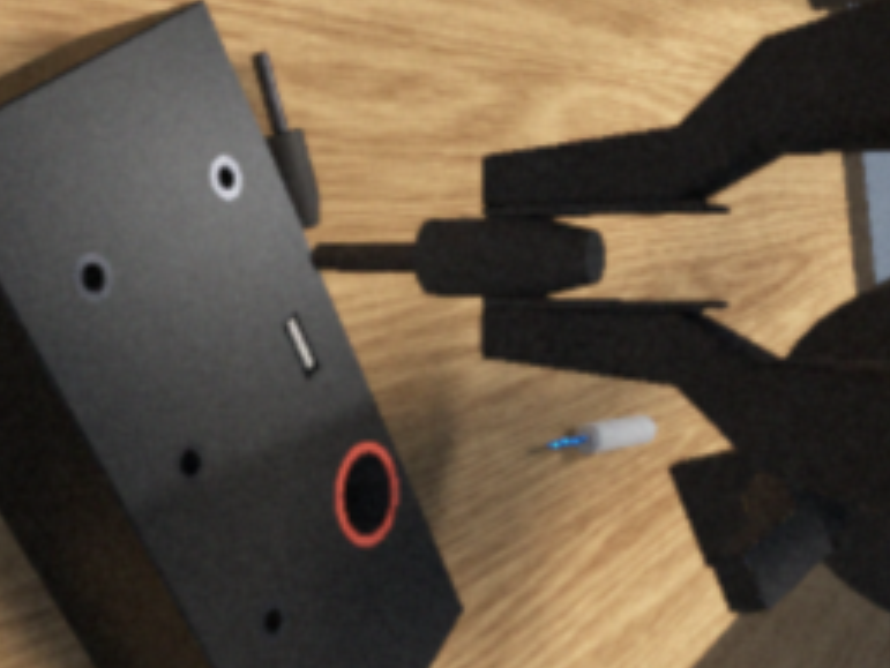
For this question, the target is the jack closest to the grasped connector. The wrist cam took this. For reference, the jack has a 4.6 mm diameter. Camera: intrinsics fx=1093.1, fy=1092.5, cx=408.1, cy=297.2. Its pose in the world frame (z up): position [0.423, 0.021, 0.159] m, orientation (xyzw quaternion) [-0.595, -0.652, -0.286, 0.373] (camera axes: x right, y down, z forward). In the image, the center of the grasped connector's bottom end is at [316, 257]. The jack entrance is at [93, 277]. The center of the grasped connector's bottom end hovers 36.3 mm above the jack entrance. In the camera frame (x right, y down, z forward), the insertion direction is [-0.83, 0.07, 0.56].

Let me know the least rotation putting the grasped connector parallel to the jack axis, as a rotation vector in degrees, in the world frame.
[3, -5, 0]

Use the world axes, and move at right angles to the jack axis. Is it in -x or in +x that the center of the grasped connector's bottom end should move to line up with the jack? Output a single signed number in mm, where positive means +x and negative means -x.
0.7

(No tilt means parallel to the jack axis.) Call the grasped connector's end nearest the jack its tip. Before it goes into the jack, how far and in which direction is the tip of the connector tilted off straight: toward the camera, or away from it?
2° toward the camera

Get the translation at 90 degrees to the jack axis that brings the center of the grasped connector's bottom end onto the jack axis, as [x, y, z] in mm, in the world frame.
[0.7, -7.0, 0.0]

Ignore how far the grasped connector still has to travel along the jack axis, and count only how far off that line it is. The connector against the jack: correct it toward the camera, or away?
toward the camera

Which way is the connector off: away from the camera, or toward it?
away

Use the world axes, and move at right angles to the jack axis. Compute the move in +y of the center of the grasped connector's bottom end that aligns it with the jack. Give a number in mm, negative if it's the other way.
-7.0

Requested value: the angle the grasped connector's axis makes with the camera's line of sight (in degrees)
54

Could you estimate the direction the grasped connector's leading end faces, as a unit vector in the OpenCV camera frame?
[-0.85, -0.02, 0.52]

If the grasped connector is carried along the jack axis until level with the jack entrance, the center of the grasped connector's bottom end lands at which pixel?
[130, 279]
